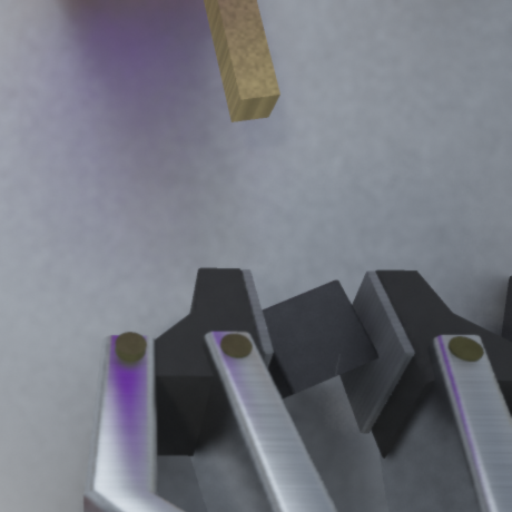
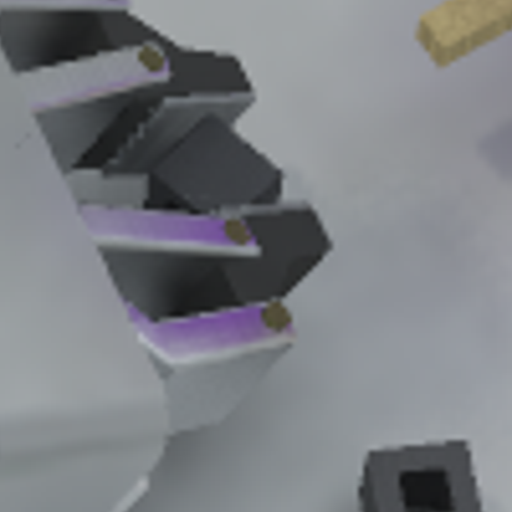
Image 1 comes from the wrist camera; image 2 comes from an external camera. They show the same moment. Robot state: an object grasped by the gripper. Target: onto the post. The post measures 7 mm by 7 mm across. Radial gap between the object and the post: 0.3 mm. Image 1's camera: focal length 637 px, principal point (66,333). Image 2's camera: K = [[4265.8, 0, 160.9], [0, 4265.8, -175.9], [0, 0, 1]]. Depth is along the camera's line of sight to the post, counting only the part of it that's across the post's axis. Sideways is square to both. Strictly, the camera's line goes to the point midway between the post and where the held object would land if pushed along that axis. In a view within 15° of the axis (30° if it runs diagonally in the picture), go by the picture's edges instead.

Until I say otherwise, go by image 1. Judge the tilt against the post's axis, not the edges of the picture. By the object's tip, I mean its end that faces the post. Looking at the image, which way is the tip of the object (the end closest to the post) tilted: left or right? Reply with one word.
left
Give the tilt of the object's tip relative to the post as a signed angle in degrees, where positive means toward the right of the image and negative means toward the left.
-13.3°
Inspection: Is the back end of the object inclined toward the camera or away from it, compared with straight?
The back end is inclined 5.7° away from the camera.
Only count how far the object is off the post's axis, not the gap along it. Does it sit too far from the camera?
Yes.
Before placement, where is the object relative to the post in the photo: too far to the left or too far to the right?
It's too far to the left.
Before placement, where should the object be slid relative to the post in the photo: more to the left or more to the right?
It should be slid more to the right.
